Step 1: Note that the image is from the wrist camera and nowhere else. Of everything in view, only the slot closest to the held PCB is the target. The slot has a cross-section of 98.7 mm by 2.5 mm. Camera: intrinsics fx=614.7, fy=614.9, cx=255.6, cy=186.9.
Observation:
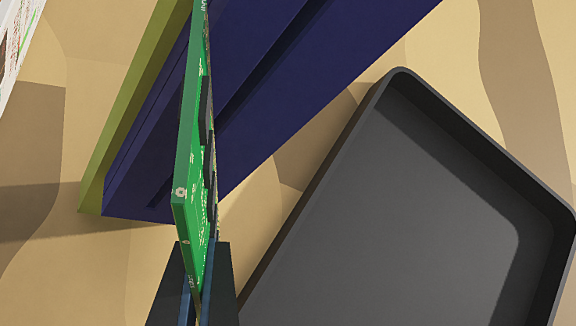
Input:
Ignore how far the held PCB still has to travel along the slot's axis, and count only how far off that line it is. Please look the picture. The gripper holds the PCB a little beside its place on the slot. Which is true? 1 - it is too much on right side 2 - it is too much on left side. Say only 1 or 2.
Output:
1
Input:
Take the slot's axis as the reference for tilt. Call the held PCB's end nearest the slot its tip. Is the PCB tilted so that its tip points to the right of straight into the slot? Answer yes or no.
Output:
yes
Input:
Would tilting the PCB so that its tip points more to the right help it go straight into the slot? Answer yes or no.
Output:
no
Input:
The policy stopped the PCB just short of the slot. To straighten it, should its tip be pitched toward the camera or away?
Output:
Its tip should be pitched toward the camera.
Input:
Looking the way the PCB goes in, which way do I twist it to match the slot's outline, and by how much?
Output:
Clockwise, 21°
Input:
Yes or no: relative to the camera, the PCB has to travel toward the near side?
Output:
Yes
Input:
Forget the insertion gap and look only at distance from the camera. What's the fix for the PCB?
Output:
Move it toward the camera.
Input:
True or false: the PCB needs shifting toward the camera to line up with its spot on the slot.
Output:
True
